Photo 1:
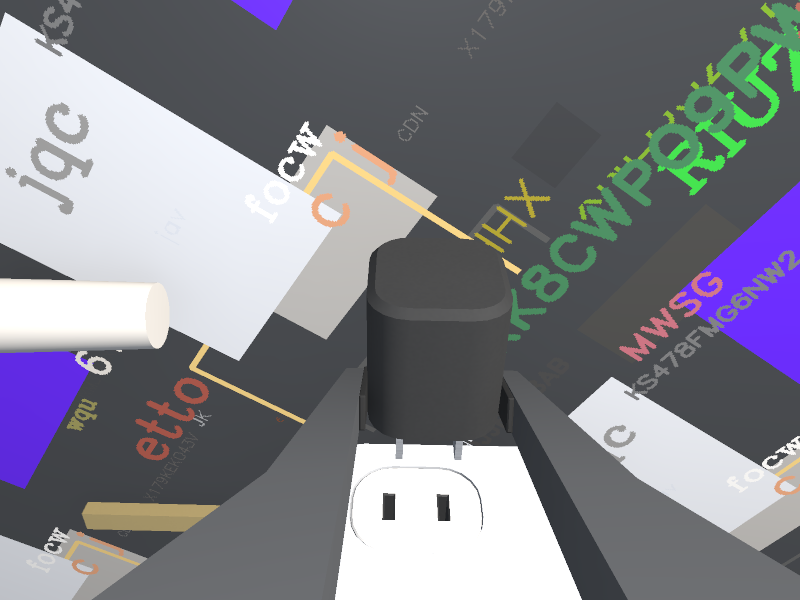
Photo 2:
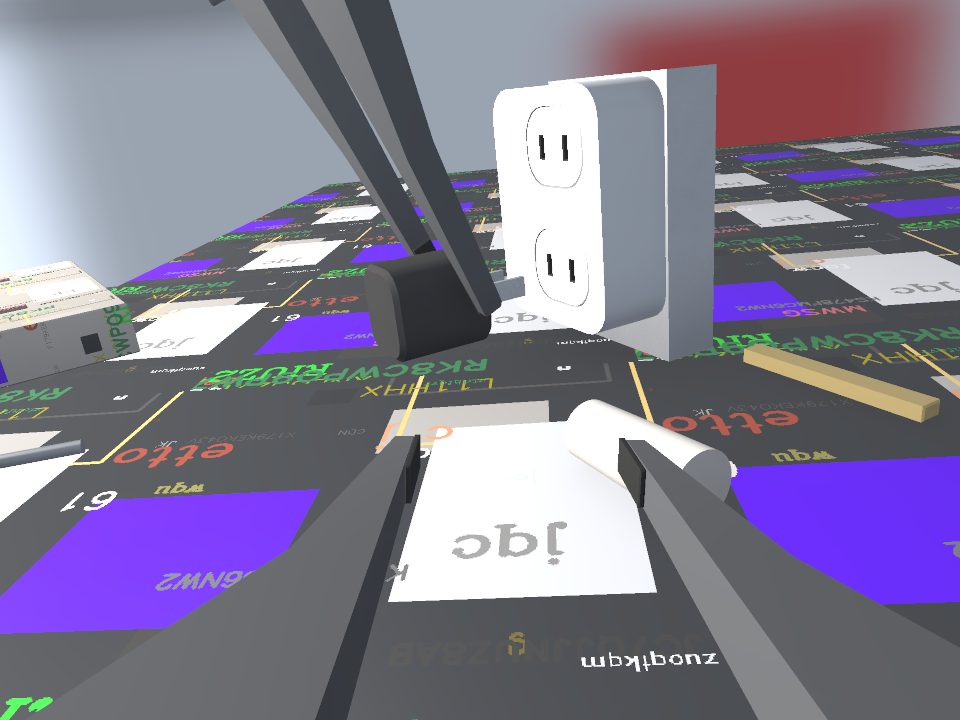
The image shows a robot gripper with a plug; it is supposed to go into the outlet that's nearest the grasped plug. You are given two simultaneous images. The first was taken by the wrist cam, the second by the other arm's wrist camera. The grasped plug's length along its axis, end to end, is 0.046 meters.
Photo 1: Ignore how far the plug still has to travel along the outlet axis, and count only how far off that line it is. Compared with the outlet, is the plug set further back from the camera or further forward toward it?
Further back
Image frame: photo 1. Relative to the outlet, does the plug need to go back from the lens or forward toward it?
Forward toward the lens, 1.7 mm.
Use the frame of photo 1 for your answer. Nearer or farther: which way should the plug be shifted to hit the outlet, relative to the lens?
Nearer
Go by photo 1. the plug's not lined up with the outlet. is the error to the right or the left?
to the right
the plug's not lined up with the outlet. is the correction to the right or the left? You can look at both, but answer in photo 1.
to the left
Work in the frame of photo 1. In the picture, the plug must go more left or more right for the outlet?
More left
